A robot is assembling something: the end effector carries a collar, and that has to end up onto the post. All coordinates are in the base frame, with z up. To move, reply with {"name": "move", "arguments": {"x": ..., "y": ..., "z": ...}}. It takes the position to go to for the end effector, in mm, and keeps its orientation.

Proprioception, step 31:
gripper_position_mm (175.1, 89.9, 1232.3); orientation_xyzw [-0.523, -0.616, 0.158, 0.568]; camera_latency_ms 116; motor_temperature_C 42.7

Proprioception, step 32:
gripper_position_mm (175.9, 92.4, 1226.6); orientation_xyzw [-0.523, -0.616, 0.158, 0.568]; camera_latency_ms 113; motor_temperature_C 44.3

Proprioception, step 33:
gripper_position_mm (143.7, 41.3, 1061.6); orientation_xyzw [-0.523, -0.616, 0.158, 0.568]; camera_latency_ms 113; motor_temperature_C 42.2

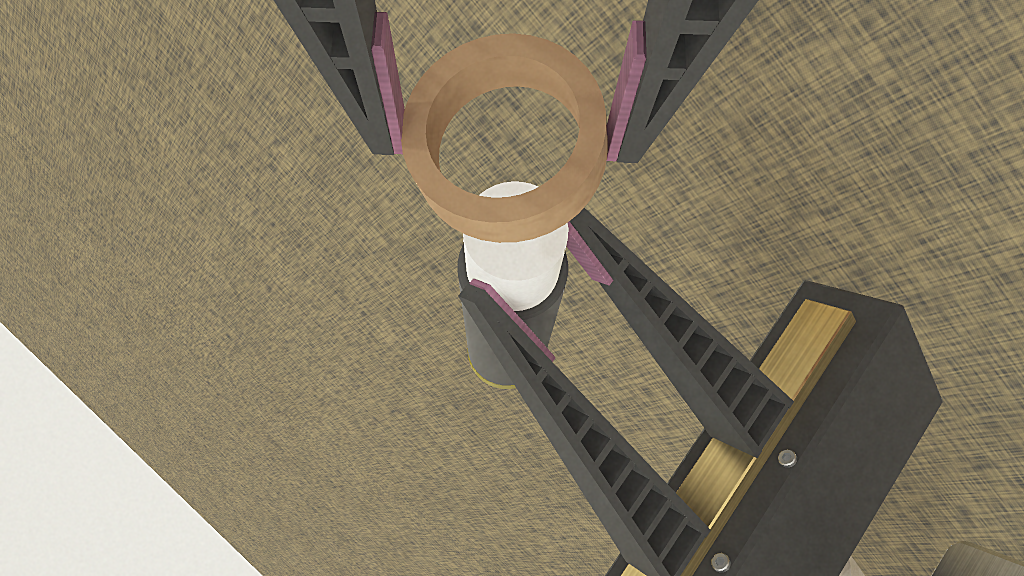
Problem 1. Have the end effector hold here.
{"name": "move", "arguments": {"x": 143.7, "y": 41.3, "z": 1061.6}}
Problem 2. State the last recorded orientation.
[-0.523, -0.616, 0.158, 0.568]
